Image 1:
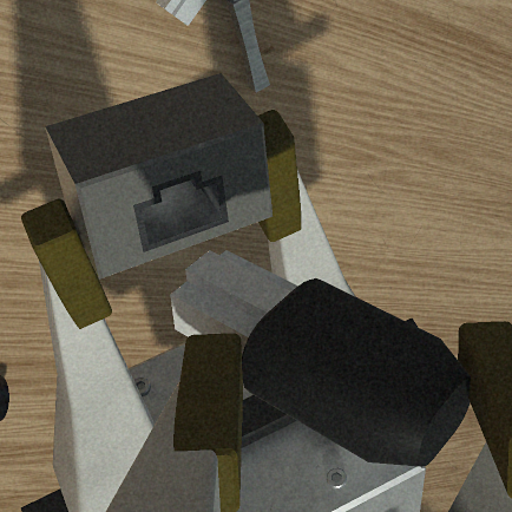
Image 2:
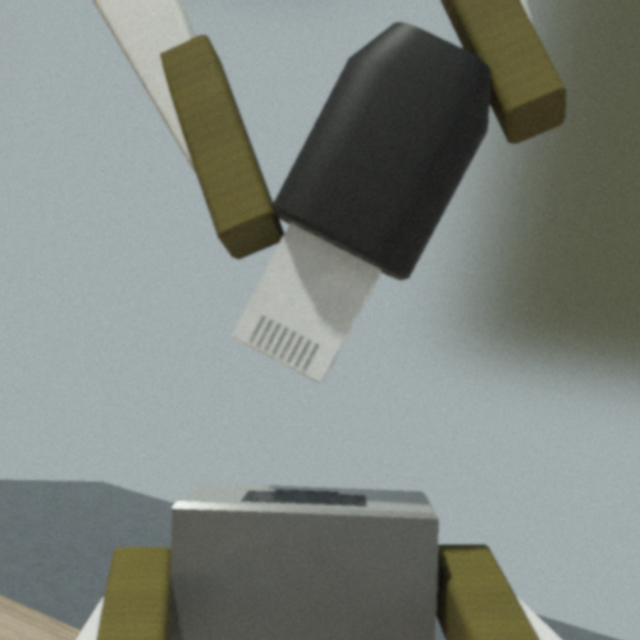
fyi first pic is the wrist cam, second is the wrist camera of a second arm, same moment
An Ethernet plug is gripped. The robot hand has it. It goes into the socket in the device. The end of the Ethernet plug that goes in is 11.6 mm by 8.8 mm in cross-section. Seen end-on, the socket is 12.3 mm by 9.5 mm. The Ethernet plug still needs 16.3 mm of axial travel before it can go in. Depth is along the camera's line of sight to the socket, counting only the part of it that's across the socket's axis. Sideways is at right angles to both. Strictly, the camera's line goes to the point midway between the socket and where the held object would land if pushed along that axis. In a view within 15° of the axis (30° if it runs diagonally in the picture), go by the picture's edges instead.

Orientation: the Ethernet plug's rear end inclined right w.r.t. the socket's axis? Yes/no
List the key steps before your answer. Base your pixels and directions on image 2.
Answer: Tip at (278, 360)
30 mm back along its center line: (398, 132)
If it were straight, that would be at (285, 105)
The difference has a component of 113.3 px right
At about 8.58 px/mm, that's 113.3 / 8.58 = 13.2 mm
Its rear end leans asin(13.2 / 30) = 26° that way, so its tip points left
=> yes

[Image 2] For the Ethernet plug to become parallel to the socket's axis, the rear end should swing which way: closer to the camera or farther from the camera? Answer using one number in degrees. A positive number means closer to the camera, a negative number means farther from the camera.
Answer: -2

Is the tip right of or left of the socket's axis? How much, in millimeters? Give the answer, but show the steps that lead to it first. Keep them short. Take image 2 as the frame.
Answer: Tip at (278, 360), socket at (305, 498)
Gap along the axis ≈ 16.3 mm
Pushed straight in, it lands at (273, 497)
Its miss has a component of 31.2 px left
Scale that way ≈ 8.44 px/mm
Offset = 31.2 / 8.44 = 3.7 mm
=> left, 3.7 mm

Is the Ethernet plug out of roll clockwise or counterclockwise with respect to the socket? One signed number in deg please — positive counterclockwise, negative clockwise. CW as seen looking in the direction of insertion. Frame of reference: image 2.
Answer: -3
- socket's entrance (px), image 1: (182, 213)
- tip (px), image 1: (199, 288)
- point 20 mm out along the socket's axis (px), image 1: (233, 293)
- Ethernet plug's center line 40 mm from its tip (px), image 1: (443, 419)
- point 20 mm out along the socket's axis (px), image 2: (310, 329)
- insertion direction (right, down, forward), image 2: [-0.03, 1.00, 0.02]
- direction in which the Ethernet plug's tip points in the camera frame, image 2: [-0.46, 0.88, 0.07]
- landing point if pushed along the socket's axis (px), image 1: (160, 224)
